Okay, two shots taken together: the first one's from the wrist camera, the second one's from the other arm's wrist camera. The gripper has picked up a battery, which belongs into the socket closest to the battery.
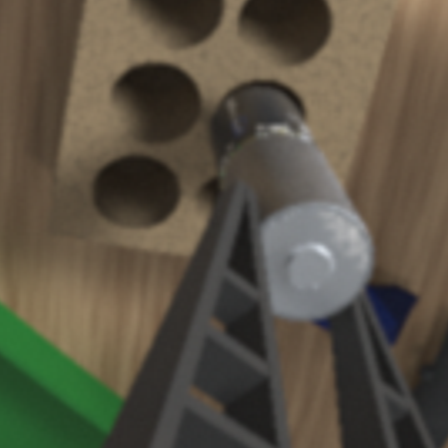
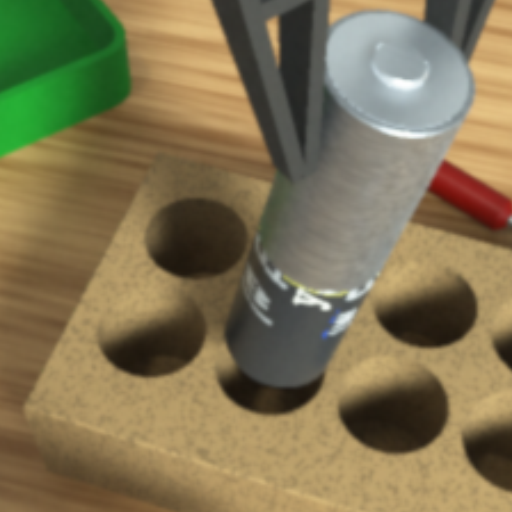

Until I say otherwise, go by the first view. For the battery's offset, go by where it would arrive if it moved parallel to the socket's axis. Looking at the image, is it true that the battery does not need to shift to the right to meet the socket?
No
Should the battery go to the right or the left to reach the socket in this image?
The right
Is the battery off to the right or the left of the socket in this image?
The left
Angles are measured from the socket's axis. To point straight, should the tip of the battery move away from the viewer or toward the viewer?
toward
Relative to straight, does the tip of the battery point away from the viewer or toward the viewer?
away
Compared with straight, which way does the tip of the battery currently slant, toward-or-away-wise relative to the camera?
Away from the camera
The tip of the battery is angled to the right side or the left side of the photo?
It is angled to the left side.
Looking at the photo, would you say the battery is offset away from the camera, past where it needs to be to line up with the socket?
No
